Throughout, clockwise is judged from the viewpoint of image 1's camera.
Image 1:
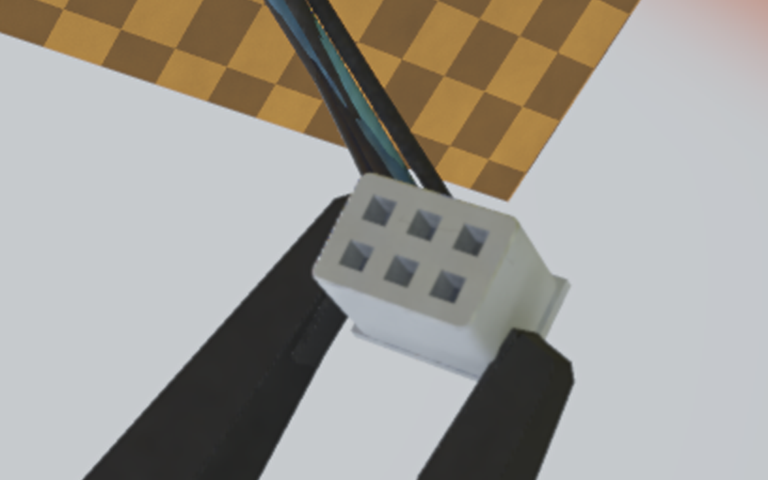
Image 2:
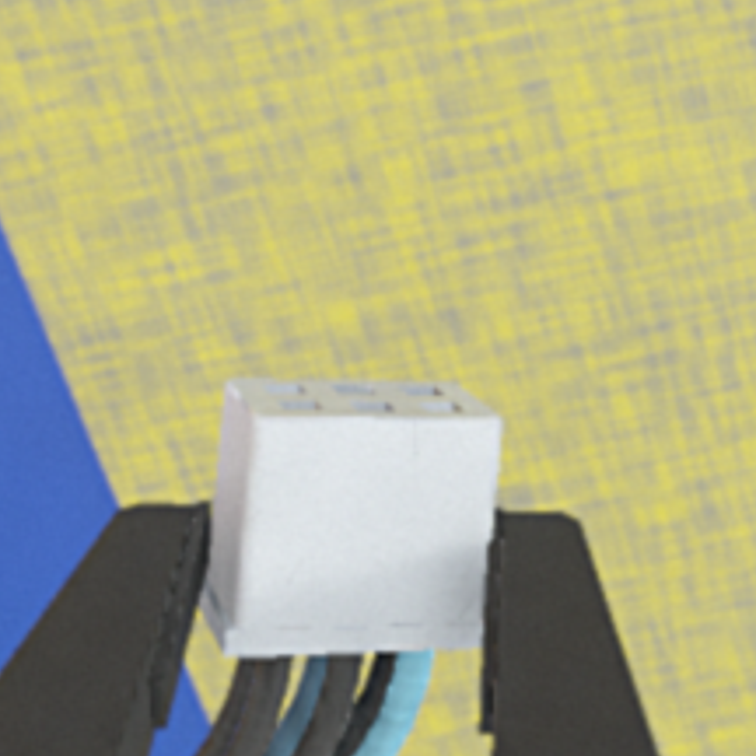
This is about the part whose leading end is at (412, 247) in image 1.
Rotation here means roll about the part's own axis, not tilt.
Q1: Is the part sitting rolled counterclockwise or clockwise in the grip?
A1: counterclockwise
